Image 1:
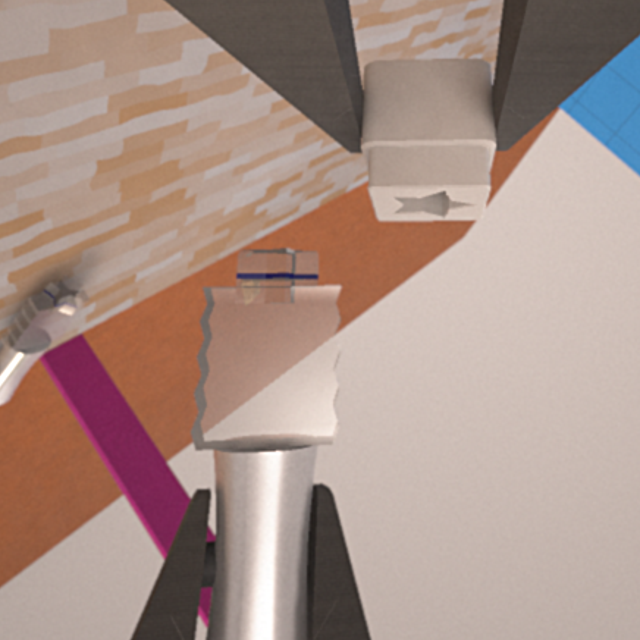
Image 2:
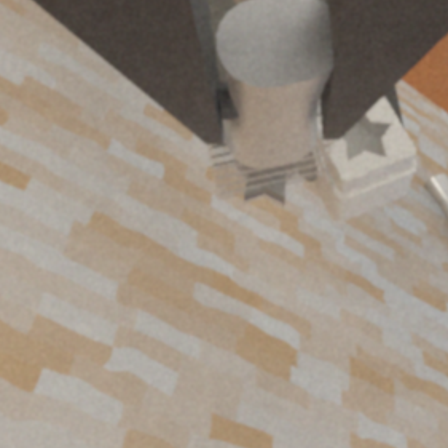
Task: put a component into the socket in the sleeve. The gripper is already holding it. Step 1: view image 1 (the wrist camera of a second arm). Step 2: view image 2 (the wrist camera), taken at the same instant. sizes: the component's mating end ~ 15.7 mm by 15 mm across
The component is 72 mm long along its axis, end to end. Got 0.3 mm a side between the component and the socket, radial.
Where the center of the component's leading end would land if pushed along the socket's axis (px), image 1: [280, 215]
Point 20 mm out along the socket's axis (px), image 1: [431, 311]
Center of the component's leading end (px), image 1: [276, 251]
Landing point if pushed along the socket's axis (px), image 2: [266, 192]
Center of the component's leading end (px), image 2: [265, 180]
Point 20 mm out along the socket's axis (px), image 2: [371, 95]
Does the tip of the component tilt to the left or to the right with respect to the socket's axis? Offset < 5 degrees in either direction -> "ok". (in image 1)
ok
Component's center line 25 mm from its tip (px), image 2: [269, 146]
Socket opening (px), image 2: [362, 134]
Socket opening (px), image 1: [429, 205]
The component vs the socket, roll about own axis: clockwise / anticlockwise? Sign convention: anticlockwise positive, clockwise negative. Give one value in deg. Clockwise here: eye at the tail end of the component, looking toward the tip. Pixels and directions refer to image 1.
-9
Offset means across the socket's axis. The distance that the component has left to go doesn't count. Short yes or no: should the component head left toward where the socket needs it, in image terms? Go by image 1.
No
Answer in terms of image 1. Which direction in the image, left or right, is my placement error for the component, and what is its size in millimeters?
Left, 29.6 mm
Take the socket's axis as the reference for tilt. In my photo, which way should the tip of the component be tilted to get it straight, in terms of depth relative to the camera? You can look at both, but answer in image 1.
Away from the camera
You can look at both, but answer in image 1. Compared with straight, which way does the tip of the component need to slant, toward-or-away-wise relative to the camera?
Away from the camera
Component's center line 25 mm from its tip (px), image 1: [270, 386]
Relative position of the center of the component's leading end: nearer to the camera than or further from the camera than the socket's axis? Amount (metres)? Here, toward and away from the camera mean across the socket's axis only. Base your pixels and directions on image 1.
Further, 0.0093 m
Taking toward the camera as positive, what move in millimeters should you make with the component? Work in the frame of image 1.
9.3 mm
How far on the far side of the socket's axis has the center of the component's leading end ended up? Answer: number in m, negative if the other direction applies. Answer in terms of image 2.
-0.0195
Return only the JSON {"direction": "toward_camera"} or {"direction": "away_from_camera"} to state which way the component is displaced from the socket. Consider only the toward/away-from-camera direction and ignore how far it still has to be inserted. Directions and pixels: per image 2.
{"direction": "toward_camera"}
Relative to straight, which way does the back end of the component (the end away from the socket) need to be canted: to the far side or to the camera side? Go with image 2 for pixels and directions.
Far side
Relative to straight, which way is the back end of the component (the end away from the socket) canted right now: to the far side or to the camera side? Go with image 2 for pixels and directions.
Camera side
